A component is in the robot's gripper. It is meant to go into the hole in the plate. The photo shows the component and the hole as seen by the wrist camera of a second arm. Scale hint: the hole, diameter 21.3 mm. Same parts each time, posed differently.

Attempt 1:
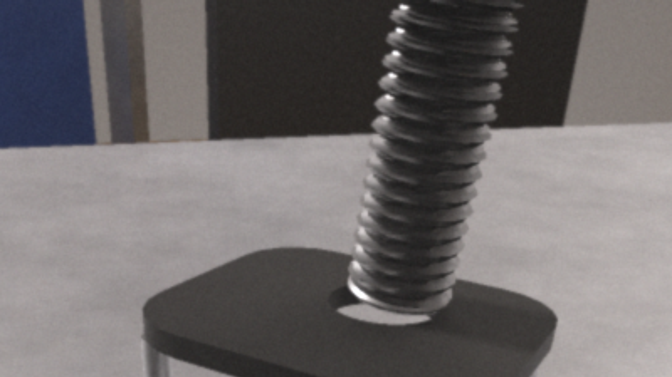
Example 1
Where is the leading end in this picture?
[397, 293]

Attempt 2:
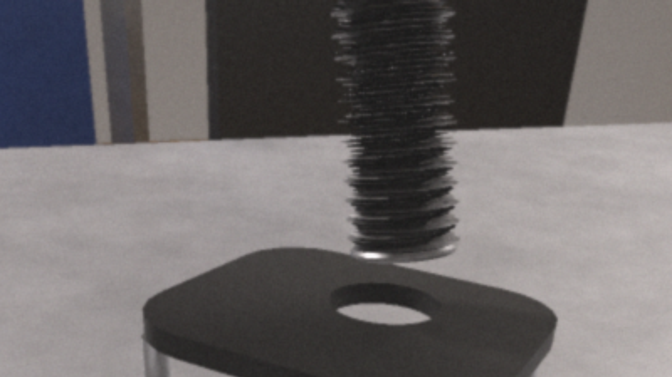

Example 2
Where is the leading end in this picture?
[404, 252]

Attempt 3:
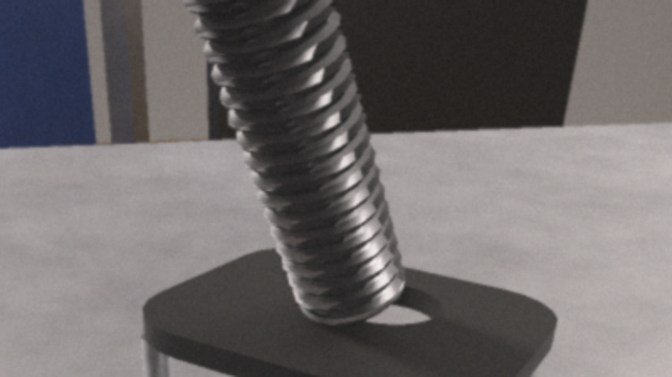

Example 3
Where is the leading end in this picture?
[352, 292]

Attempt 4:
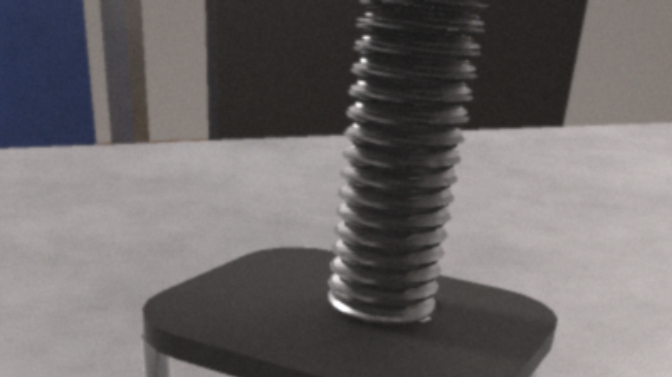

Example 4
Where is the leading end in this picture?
[379, 305]

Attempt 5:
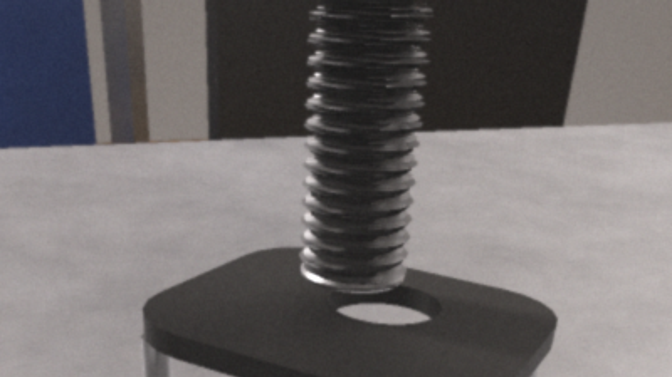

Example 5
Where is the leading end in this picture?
[352, 275]

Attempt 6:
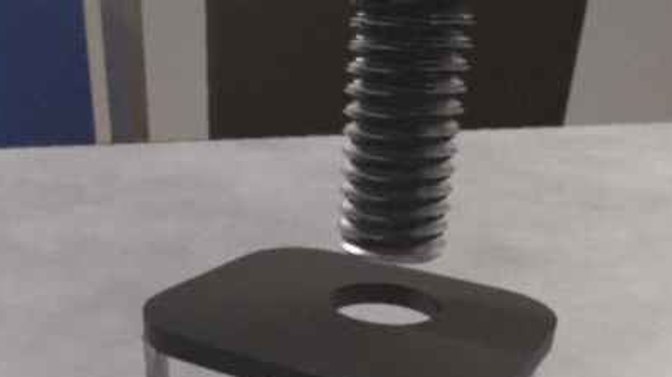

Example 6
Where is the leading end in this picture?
[390, 248]

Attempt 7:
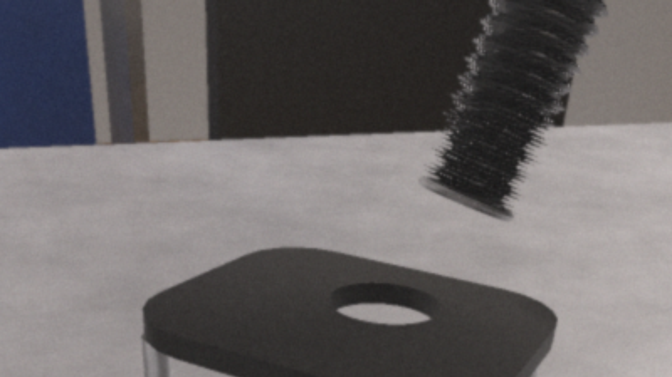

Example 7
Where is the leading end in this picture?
[464, 202]
